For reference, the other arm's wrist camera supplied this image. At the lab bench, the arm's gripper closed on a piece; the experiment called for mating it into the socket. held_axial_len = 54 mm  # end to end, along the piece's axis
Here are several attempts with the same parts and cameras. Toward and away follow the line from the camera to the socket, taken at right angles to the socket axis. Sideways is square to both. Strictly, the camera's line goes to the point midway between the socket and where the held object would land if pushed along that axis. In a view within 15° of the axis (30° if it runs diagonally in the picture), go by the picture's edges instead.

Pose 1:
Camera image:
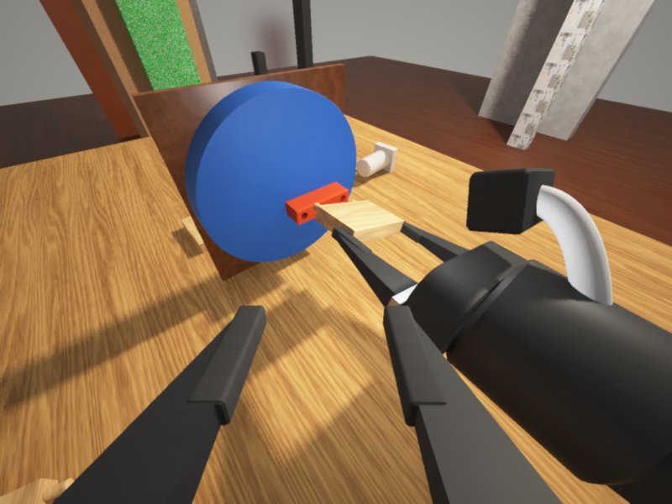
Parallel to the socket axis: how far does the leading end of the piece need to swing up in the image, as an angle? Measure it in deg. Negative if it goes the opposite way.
2.5
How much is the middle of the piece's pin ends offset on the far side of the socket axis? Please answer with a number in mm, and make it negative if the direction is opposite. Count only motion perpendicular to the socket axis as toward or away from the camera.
3.2
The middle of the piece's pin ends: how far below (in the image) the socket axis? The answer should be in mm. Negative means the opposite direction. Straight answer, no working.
-7.6
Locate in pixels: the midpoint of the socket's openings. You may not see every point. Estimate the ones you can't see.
(324, 207)
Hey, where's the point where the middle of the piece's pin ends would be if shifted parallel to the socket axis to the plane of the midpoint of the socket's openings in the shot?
(331, 201)
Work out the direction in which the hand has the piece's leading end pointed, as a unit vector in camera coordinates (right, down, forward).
[-0.63, -0.51, 0.58]

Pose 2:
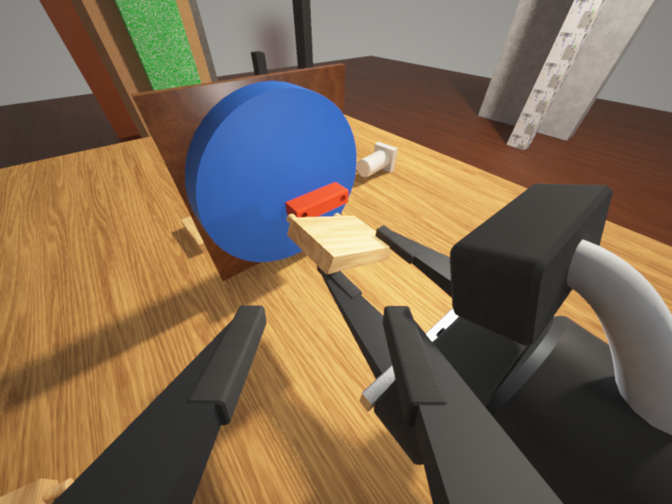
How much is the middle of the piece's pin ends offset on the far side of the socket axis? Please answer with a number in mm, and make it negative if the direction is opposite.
-32.2
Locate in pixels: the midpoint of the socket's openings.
(324, 207)
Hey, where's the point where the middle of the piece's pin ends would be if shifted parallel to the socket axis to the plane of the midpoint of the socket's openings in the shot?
(295, 201)
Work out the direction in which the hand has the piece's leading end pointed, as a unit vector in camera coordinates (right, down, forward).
[-0.62, -0.55, 0.56]

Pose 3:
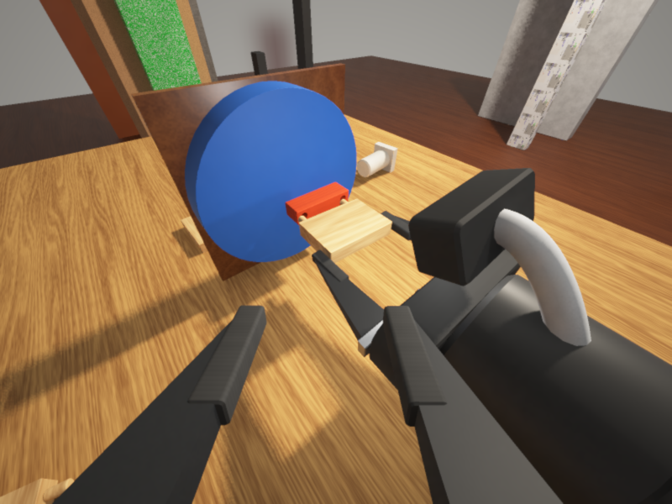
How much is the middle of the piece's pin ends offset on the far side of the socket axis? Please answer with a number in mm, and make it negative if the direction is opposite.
-5.1
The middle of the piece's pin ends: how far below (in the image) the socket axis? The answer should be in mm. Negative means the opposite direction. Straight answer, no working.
3.2
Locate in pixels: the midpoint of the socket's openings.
(324, 207)
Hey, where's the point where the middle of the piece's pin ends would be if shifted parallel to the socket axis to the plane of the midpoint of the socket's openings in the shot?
(319, 207)
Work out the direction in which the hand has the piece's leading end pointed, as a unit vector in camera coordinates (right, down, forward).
[-0.59, -0.54, 0.59]

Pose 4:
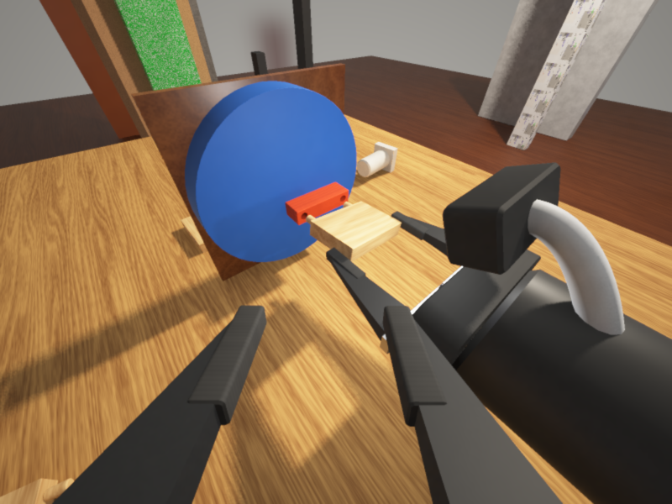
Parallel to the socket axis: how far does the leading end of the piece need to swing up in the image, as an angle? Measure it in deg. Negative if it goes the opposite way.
5.0
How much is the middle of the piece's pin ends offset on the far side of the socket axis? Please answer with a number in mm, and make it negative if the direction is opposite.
-6.3
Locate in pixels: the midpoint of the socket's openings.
(324, 207)
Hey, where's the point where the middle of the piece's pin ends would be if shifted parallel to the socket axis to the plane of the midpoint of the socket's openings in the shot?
(320, 205)
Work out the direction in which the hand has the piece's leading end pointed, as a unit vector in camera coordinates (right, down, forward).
[-0.70, -0.49, 0.51]

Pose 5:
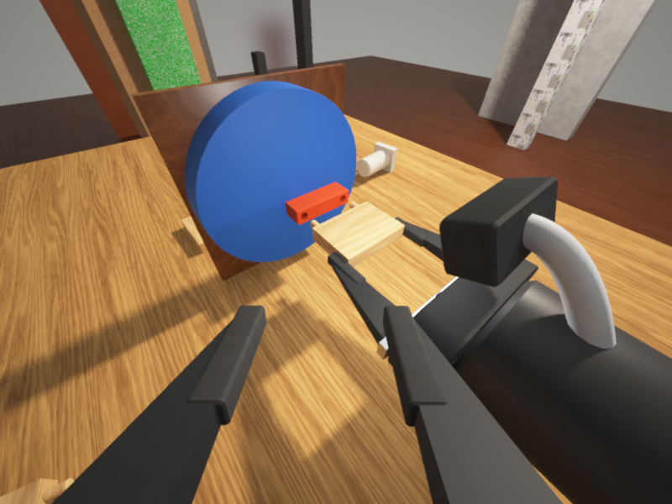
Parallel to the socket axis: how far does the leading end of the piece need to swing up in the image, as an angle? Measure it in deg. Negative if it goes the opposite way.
0.0
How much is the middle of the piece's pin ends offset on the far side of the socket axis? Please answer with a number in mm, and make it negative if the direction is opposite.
0.0
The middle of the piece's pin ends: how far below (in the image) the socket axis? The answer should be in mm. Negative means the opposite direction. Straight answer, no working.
0.0
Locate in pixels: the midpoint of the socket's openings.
(324, 207)
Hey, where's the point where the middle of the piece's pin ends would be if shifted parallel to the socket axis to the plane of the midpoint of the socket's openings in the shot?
(324, 207)
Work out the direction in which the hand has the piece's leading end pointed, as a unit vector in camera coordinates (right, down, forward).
[-0.63, -0.55, 0.55]

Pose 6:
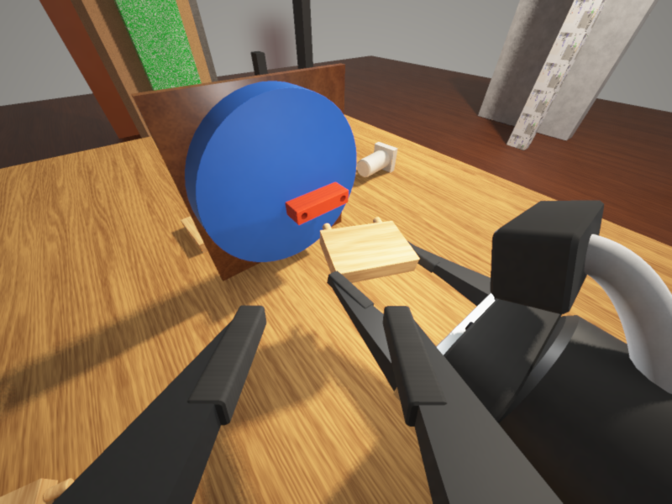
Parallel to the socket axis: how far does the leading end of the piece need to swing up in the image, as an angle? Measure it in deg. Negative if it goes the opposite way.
-17.0
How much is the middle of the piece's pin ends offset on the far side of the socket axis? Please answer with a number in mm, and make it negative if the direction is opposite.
-3.0
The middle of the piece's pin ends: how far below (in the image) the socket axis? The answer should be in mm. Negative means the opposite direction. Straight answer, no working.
-3.1
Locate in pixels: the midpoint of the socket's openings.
(324, 207)
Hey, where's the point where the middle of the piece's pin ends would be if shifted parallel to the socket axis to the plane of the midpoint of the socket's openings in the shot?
(324, 203)
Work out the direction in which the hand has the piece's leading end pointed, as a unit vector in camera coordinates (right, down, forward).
[-0.29, -0.68, 0.67]

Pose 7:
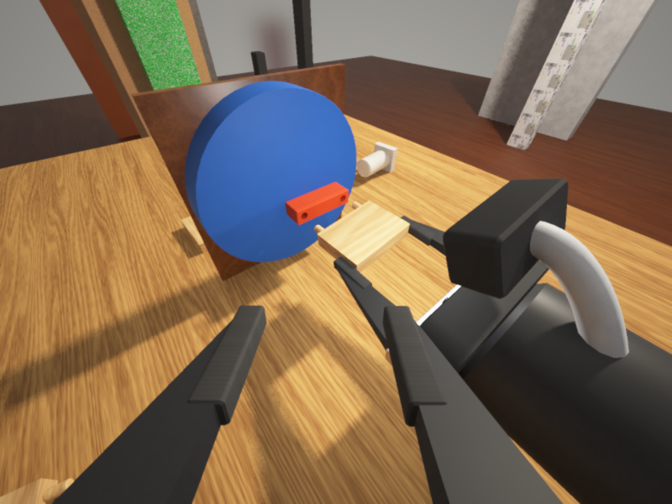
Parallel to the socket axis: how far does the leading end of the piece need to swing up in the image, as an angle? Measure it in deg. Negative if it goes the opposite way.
2.3
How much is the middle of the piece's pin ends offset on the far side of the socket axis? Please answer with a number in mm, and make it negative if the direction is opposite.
0.0
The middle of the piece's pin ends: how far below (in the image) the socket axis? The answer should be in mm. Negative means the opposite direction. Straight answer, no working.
0.0
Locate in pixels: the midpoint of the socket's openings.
(324, 207)
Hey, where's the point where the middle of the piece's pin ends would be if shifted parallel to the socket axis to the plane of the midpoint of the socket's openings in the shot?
(324, 207)
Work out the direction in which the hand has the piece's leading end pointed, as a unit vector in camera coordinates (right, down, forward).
[-0.67, -0.53, 0.52]

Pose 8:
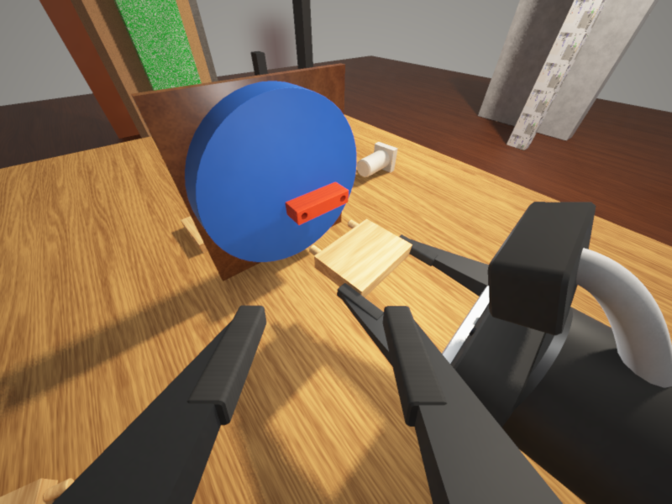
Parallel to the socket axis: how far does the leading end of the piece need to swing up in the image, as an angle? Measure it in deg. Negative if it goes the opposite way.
5.2
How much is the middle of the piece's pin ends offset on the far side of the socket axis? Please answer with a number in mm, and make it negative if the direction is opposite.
-10.5
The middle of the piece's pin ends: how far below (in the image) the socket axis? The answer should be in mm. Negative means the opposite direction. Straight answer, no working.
14.7
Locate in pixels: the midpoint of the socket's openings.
(324, 207)
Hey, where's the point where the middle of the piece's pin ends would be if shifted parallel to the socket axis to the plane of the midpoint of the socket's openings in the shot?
(308, 215)
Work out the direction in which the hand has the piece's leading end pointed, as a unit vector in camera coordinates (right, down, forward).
[-0.73, -0.51, 0.47]
